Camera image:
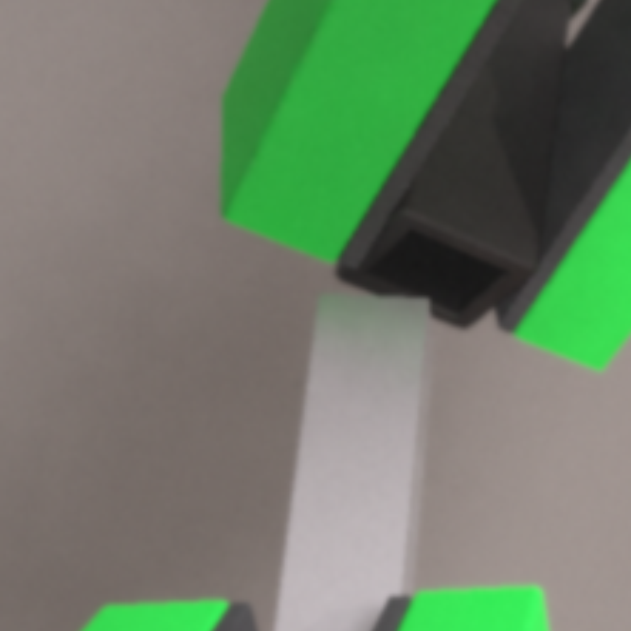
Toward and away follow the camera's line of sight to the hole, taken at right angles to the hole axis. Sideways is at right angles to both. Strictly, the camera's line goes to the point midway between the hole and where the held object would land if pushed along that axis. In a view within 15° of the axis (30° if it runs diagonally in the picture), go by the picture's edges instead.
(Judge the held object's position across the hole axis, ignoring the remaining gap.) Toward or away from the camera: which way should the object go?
Toward the camera
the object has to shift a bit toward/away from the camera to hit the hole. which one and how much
toward, 4.0 mm
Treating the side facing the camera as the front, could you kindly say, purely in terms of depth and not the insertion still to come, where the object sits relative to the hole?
Behind it
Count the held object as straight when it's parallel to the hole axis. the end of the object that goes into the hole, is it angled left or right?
left
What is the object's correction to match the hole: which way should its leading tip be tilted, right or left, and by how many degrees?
Right, 4 degrees
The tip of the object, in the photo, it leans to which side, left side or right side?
left
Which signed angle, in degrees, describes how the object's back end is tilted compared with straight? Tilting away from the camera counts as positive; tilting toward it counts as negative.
+2°
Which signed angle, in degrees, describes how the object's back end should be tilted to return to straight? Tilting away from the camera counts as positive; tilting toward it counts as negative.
-2°
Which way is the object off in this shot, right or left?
It's off to the left.
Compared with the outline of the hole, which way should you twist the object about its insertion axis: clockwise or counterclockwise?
Twist it clockwise.
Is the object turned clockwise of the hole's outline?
No.
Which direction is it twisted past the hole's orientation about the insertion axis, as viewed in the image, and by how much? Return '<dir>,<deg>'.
counterclockwise,31
